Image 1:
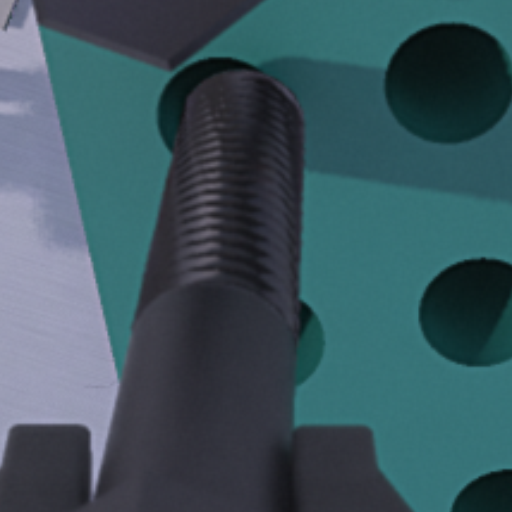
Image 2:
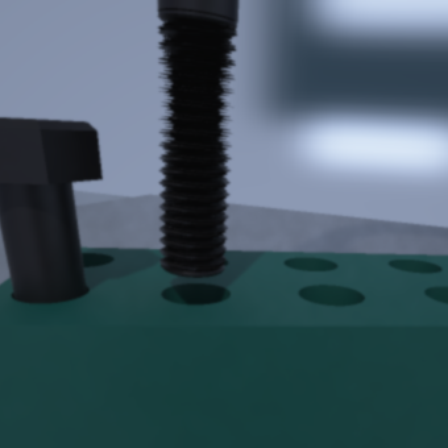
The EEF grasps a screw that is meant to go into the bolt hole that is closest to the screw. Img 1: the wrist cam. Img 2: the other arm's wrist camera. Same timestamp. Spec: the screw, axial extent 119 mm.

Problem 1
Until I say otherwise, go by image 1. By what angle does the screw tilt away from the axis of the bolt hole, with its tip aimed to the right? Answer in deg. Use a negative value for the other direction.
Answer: 0.9
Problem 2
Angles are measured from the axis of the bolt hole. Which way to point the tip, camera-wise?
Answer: Away from the camera.
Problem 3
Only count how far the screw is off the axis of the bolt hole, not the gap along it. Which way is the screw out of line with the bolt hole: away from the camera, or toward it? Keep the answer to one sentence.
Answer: It is out of line toward the camera.
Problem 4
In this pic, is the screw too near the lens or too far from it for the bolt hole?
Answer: Too near
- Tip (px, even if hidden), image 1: [243, 124]
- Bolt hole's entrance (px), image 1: [220, 117]
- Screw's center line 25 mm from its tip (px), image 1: [232, 200]
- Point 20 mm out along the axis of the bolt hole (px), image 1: [214, 167]
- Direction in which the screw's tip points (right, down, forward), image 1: [0.05, -0.36, 0.93]
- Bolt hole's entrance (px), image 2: [196, 293]
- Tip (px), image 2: [193, 268]
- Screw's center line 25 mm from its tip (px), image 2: [194, 181]
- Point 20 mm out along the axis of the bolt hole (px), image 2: [194, 226]
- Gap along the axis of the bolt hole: 6.7 mm
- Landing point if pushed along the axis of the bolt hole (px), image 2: [193, 289]
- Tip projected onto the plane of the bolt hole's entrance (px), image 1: [244, 108]
